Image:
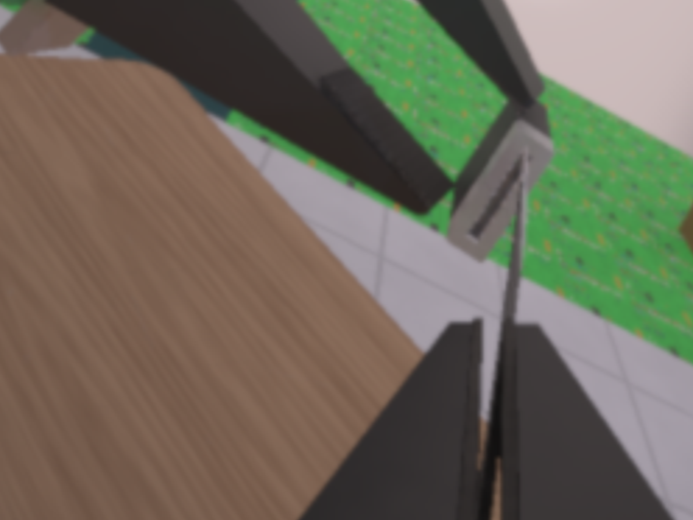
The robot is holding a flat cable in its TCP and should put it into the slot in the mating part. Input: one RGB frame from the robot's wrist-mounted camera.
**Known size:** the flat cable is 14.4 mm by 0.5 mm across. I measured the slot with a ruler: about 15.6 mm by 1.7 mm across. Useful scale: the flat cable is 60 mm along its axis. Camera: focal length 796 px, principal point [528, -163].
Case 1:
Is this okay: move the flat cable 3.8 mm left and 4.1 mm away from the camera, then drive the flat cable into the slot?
No. Tilt the flat cable's rear end 6° right and 7° toward the camera, pivoting on its tip. Roll it 32° clockwise, as seen from its rear end. Then make that move, and slide it straight in.
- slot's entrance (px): [500, 196]
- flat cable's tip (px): [525, 191]
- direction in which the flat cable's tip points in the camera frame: [0.07, -0.11, 0.99]
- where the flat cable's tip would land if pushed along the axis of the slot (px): [524, 170]
